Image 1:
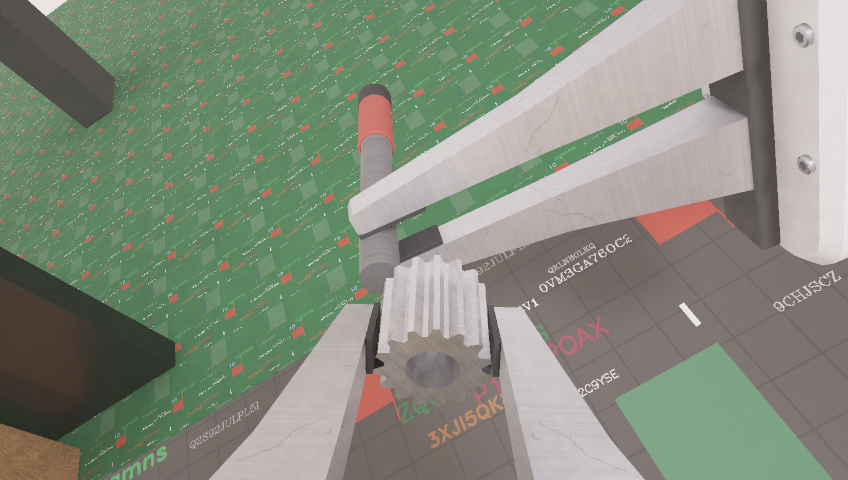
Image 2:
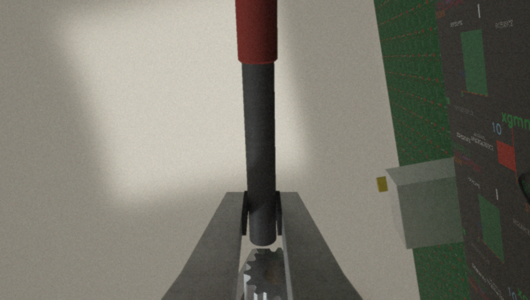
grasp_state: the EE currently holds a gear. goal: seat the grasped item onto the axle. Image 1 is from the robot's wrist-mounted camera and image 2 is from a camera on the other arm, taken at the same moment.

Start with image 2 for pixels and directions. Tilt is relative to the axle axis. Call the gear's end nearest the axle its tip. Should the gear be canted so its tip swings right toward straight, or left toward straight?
Left
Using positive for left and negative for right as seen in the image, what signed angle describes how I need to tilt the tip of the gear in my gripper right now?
2°
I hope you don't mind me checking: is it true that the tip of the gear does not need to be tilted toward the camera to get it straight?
Yes
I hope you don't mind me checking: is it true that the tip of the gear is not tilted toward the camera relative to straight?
No
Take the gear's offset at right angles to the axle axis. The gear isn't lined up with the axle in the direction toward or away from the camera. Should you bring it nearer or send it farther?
Farther
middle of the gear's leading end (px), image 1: (434, 294)
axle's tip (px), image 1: (380, 278)
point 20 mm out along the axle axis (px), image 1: (382, 336)
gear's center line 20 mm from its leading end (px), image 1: (433, 357)
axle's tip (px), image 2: (262, 237)
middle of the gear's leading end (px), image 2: (278, 272)
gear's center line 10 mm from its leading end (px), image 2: (277, 290)
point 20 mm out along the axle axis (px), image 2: (264, 277)
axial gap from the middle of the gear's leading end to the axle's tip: 6.6 mm
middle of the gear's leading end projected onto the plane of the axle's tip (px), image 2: (278, 257)
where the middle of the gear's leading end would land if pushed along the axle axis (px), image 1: (431, 277)
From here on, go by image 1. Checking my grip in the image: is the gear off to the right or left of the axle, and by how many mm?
Right, 13.2 mm
